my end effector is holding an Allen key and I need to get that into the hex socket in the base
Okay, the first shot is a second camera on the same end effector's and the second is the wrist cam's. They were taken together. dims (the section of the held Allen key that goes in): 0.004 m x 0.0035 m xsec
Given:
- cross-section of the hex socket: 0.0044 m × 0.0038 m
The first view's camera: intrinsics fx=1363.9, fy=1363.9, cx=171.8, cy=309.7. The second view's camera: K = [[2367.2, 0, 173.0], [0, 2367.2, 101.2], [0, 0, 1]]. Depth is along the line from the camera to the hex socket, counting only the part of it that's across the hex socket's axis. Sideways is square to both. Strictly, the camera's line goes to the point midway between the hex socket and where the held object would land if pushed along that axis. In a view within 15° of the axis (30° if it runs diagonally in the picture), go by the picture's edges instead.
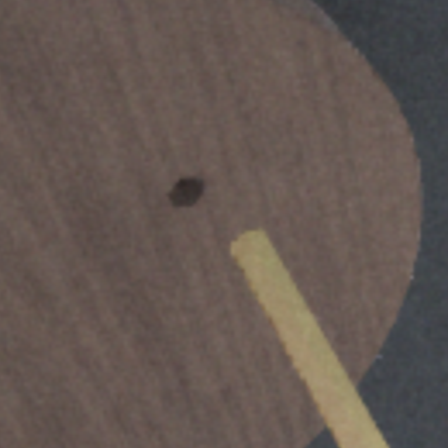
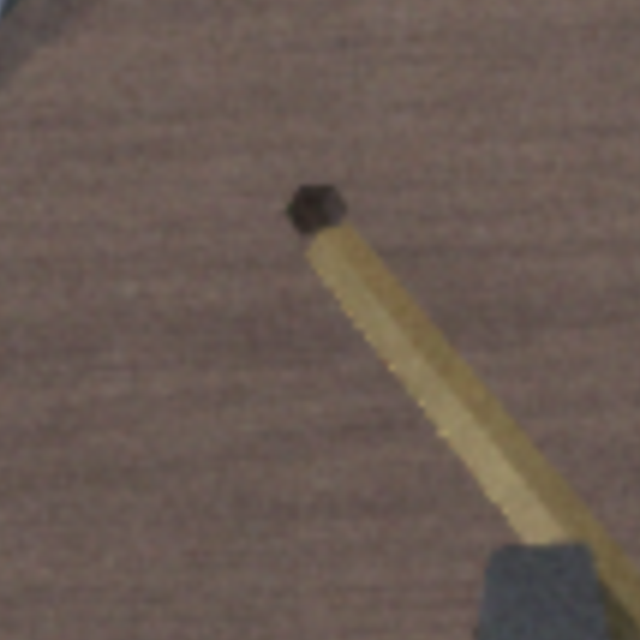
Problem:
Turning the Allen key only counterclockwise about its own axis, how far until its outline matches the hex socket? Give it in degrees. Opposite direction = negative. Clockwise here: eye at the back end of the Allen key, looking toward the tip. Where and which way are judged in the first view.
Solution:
0.0
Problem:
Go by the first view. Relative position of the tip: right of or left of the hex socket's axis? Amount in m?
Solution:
0.0023 m right
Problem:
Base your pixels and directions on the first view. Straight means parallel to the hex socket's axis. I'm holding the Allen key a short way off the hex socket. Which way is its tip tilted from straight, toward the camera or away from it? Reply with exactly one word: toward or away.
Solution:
toward
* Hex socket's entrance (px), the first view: (186, 192)
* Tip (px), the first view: (245, 239)
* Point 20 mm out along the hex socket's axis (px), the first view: (274, 325)
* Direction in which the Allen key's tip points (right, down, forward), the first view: [-0.42, -0.81, 0.41]
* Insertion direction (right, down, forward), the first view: [-0.39, -0.66, 0.64]
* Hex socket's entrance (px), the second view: (316, 210)
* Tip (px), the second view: (333, 248)
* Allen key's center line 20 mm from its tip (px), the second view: (471, 420)
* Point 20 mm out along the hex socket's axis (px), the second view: (355, 372)
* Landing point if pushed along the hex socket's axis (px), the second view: (316, 180)
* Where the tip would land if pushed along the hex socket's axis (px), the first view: (207, 182)
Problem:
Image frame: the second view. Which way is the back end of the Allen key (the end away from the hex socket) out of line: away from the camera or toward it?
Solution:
Away from the camera
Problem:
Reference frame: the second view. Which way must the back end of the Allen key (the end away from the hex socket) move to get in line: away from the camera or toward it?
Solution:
Toward it
